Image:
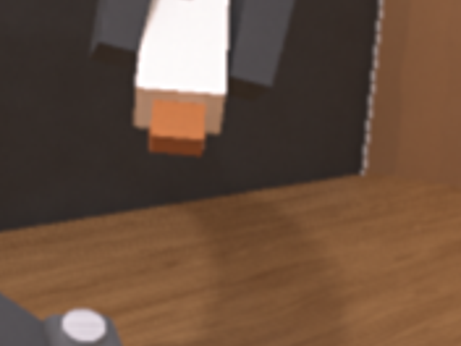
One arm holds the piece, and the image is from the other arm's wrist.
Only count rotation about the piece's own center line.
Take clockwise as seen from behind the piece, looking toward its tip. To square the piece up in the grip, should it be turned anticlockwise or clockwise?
anticlockwise
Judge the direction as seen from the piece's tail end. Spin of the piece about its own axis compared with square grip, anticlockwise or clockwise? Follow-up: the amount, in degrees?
14° clockwise
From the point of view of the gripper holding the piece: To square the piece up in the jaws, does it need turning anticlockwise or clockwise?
anticlockwise
